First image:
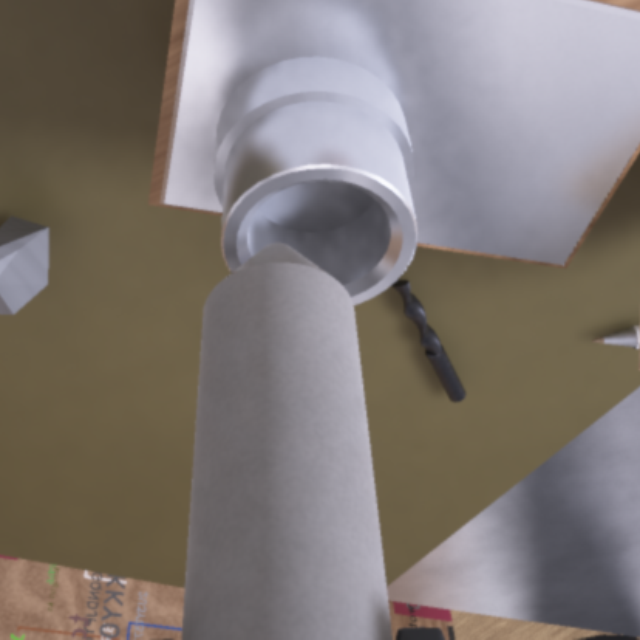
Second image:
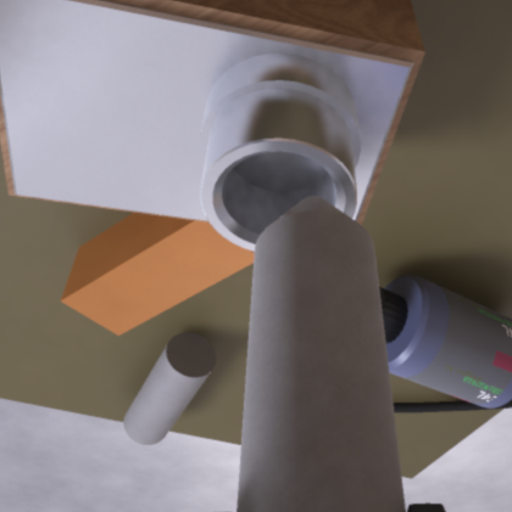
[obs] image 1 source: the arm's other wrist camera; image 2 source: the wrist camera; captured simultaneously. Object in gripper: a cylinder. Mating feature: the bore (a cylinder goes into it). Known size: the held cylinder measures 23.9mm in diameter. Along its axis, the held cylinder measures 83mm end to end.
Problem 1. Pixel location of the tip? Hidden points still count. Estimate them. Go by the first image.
(277, 255)

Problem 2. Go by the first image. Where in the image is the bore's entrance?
(319, 245)

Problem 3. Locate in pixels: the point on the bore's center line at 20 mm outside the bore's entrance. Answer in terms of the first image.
(327, 332)

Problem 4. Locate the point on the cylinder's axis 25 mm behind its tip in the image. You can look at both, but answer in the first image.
(280, 370)

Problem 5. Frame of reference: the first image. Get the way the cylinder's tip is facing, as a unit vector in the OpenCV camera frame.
[-0.05, -0.69, 0.72]

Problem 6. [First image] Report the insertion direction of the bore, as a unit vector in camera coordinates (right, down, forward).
[-0.05, -0.69, 0.72]

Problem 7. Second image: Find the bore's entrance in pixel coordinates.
(279, 202)

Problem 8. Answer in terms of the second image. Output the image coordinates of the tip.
(313, 205)

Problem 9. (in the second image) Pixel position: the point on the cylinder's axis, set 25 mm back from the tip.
(315, 296)

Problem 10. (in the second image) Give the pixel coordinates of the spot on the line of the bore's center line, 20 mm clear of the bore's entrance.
(277, 271)

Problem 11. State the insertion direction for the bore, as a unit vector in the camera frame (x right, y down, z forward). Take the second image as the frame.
[-0.05, -0.69, 0.72]

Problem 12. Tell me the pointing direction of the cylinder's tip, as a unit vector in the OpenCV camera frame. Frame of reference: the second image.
[-0.05, -0.69, 0.72]

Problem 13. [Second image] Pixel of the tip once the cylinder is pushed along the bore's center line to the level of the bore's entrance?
(313, 200)

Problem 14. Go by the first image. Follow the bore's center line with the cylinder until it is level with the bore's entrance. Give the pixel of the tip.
(277, 248)

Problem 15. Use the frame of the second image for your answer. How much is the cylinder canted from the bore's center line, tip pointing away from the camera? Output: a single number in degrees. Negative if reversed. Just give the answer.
0.0

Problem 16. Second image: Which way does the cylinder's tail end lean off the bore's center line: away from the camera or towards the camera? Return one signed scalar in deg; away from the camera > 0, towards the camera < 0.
0.0

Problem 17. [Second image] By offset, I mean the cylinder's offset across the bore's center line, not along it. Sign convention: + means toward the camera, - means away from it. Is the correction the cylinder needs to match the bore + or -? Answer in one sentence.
The correction is -.

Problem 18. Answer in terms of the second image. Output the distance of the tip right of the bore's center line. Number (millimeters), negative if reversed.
7.3
